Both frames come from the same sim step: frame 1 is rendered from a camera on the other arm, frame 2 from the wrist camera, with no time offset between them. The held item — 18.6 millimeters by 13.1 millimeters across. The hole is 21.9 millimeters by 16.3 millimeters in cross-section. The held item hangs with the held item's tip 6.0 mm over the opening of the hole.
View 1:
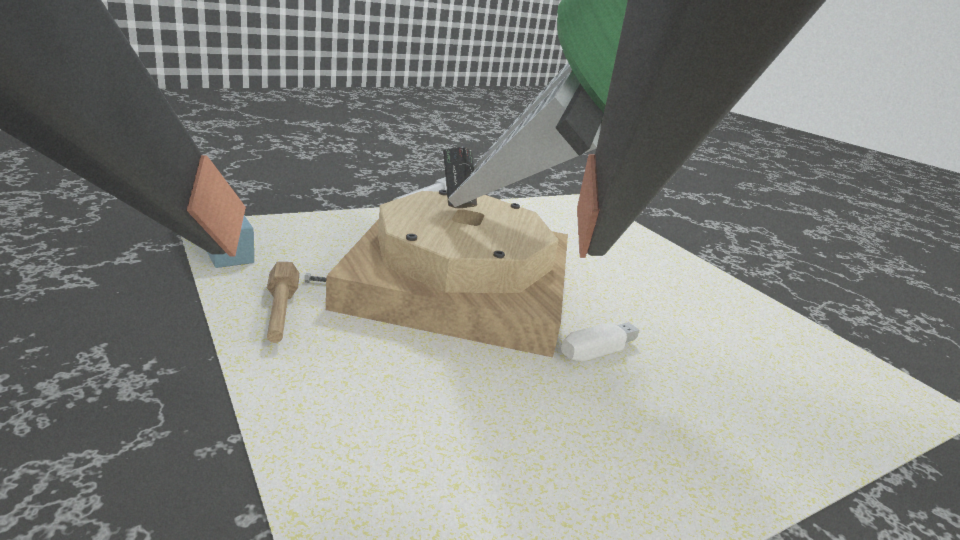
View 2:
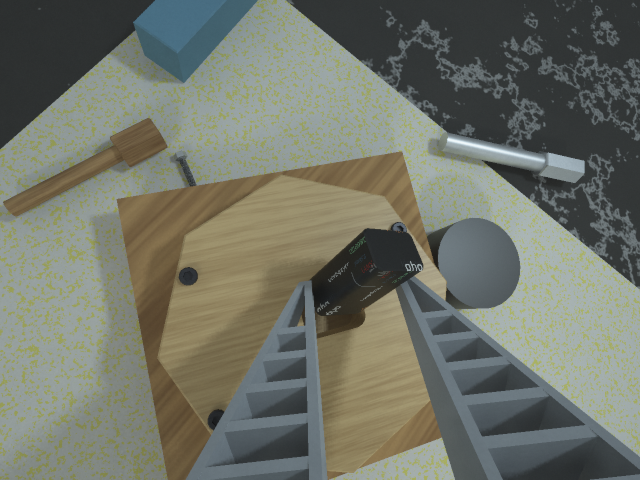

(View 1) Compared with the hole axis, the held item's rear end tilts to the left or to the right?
Left

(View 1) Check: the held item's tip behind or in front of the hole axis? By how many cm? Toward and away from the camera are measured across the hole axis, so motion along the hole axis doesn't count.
Behind, 0.07 cm

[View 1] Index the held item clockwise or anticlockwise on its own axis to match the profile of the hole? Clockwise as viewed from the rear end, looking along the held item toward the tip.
Anticlockwise

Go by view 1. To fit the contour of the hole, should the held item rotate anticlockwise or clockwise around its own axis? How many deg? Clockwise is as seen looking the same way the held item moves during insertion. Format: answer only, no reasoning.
Anticlockwise, 7°

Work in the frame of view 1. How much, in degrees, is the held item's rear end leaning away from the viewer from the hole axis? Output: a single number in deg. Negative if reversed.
+28

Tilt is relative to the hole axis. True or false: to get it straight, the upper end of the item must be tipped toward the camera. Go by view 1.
True

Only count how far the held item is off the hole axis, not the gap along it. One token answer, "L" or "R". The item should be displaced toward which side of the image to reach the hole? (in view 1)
R

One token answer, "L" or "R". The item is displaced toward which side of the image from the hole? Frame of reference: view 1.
L
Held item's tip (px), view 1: (463, 206)
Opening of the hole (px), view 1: (468, 217)
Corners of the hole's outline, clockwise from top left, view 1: (458, 208), (485, 213), (479, 226), (450, 221)
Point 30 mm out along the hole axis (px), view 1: (475, 166)
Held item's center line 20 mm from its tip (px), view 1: (459, 171)
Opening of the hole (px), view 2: (332, 309)
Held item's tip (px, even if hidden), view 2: (334, 296)
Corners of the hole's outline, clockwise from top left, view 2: (296, 293), (356, 278), (368, 324), (307, 341)
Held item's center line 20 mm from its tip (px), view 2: (370, 268)
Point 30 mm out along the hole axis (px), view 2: (359, 307)
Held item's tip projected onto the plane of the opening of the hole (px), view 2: (330, 297)
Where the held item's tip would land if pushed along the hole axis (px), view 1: (461, 215)
